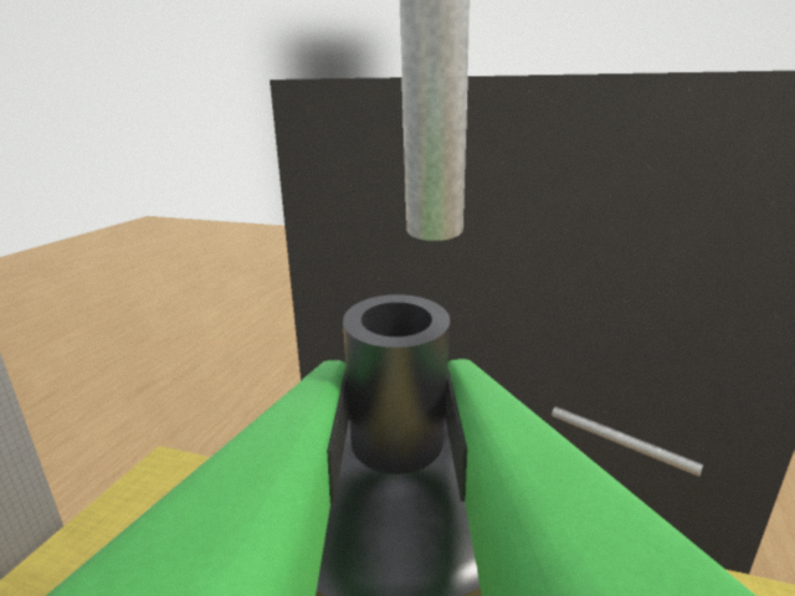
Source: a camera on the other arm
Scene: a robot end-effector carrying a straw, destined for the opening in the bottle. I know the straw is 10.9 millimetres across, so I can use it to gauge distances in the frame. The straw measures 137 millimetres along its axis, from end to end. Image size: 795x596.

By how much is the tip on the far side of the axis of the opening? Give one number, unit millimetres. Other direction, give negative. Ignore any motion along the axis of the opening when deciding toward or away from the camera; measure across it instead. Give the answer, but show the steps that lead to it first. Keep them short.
Tip at (434, 228), opening at (396, 318)
Gap along the axis ≈ 15.7 mm
Pushed straight in, it lands at (432, 300)
Its miss has a component of 18.5 px further from the camera
Scale that way ≈ 2.34 px/mm
Offset = 18.5 / 2.34 = 7.9 mm
So: 7.9

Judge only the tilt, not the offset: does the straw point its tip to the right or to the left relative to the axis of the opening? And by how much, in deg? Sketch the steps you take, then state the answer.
Tip at (434, 228)
30 mm back along its center line: (434, 57)
If it were straight, that would be at (440, 56)
The difference has a component of 6.1 px to the left
At about 6.09 px/mm, that's 6.1 / 6.09 = 1.0 mm
Its back end leans asin(1.0 / 30) = 2° that way, so its tip points to the right
So: Right, 2°

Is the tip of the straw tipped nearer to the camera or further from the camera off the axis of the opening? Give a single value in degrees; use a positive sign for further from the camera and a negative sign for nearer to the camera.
4
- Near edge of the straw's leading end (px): (435, 240)
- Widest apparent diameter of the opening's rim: 71 px
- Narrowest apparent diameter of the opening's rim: 35 px
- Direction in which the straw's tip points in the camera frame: [0.03, 0.85, 0.53]
